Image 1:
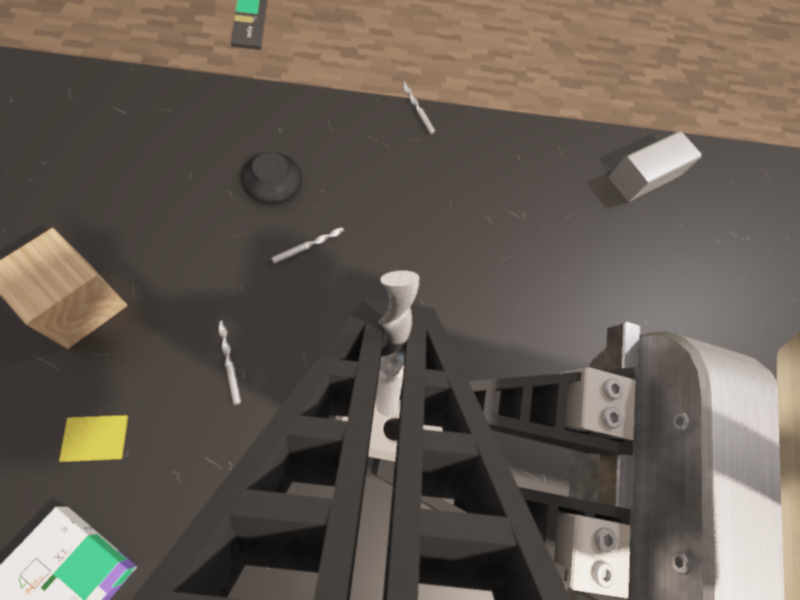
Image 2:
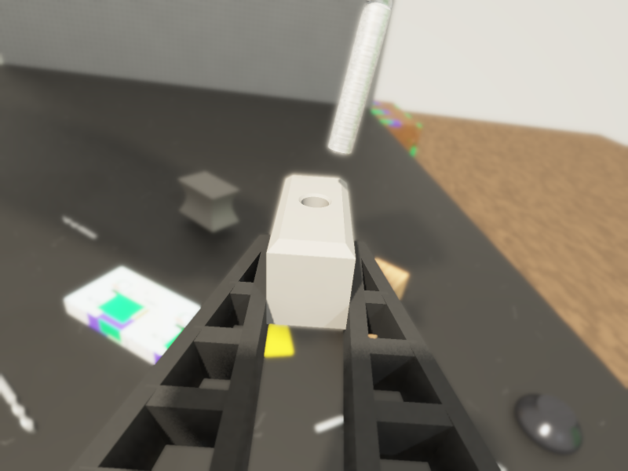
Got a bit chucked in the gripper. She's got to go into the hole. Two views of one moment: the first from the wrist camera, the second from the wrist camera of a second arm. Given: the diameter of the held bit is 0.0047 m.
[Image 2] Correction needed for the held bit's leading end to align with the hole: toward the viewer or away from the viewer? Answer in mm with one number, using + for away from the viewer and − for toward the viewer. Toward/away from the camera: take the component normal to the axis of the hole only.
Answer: -3.5
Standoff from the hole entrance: 8.7 mm
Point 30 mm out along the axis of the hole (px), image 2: (327, 21)
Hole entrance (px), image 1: (394, 428)
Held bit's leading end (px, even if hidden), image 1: (386, 405)
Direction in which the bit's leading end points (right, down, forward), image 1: [-0.06, 0.47, 0.88]
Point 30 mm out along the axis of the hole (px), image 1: (411, 418)
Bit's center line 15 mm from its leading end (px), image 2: (361, 67)
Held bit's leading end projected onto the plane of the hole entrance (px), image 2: (334, 194)
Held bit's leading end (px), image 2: (339, 151)

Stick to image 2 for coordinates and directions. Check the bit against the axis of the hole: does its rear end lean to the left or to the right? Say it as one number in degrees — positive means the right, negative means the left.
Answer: +10

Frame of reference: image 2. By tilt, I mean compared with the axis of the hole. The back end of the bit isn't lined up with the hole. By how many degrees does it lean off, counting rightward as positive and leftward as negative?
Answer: +10°
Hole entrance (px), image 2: (315, 200)

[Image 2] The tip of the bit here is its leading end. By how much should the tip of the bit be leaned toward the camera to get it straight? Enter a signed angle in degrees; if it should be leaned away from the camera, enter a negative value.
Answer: -5°

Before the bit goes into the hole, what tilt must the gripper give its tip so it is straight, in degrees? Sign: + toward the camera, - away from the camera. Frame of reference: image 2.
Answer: -5°
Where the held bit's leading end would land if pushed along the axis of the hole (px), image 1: (383, 409)
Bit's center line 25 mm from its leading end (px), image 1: (390, 364)

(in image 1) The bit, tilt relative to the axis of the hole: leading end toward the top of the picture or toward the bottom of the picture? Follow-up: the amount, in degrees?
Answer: 10° down

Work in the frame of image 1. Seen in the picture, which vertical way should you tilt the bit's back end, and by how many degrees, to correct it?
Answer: Down, 10°
